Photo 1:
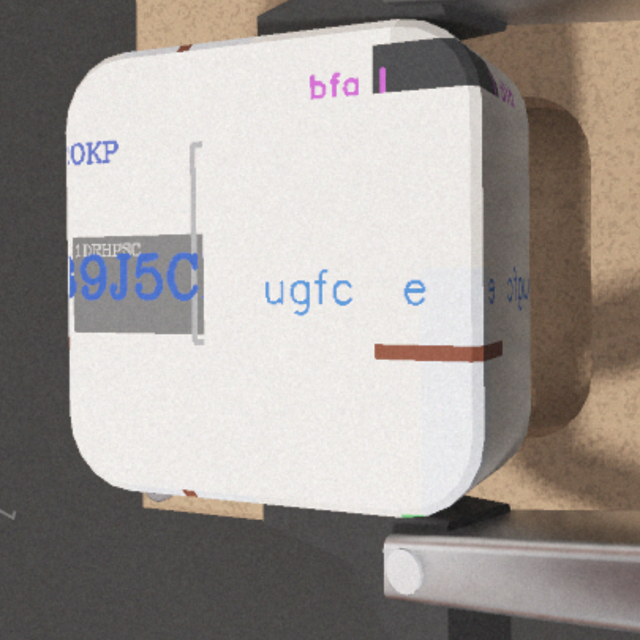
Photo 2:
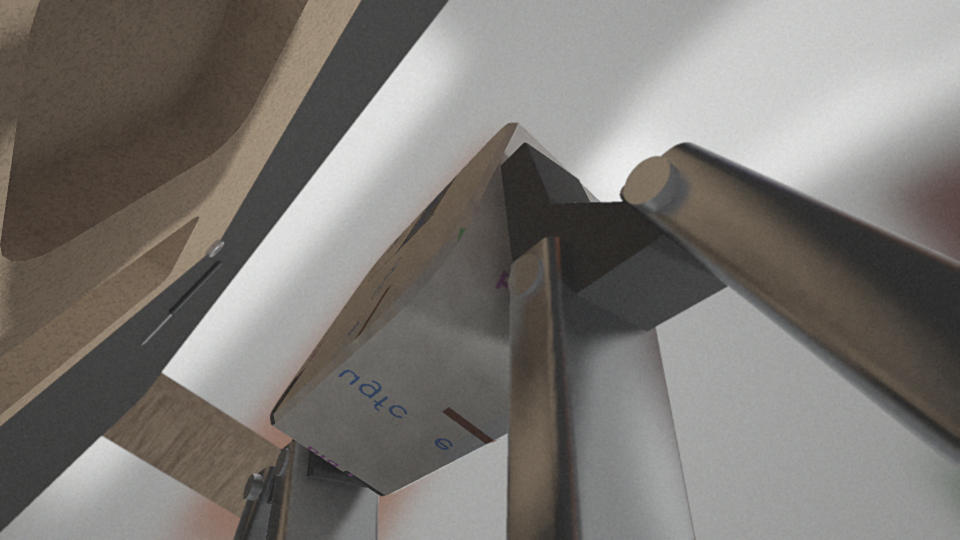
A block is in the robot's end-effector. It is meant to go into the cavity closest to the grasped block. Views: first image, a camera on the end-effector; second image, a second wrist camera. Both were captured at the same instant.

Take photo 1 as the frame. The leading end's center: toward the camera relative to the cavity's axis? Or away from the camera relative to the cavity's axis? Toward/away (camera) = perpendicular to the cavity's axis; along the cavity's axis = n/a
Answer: toward

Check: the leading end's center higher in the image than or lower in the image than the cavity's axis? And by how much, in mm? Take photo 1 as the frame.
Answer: 0 mm

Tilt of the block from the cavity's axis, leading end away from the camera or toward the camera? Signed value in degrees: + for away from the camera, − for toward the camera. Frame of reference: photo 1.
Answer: 0

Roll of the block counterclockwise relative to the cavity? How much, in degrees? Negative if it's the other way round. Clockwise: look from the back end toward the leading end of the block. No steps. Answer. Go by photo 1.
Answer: 0
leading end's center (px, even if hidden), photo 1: [335, 270]
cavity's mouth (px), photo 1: [423, 268]
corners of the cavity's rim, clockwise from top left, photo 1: [275, 116], [590, 90], [592, 442], [279, 423]
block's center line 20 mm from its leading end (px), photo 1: [264, 270]
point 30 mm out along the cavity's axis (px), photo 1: [356, 269]
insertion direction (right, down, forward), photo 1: [0.42, -0.02, 0.91]
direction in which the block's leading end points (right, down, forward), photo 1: [0.42, -0.02, 0.91]
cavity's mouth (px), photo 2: [187, 85]
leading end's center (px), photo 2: [394, 260]
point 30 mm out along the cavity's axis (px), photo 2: [345, 214]
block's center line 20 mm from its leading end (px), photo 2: [482, 331]
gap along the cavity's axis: 41 mm
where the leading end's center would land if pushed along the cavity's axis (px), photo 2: [180, 88]
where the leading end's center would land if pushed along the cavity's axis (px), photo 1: [432, 269]

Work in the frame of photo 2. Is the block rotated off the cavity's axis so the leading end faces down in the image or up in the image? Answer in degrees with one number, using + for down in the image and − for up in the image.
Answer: 0
